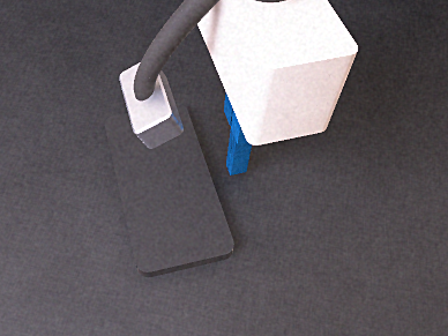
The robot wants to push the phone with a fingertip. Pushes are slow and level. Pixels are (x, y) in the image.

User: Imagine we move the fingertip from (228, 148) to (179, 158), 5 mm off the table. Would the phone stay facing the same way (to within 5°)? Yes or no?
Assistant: No
